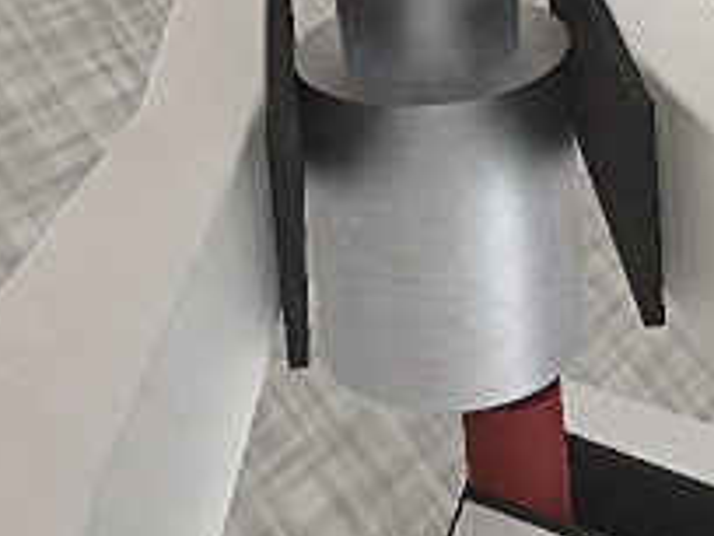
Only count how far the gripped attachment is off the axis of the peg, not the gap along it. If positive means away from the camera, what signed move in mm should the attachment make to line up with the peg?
+0.7 mm
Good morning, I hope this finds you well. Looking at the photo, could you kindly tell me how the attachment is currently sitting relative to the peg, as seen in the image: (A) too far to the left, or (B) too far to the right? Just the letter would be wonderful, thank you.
A
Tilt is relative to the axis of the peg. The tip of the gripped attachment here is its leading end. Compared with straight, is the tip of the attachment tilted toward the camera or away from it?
The tip is tilted 3° toward the camera.
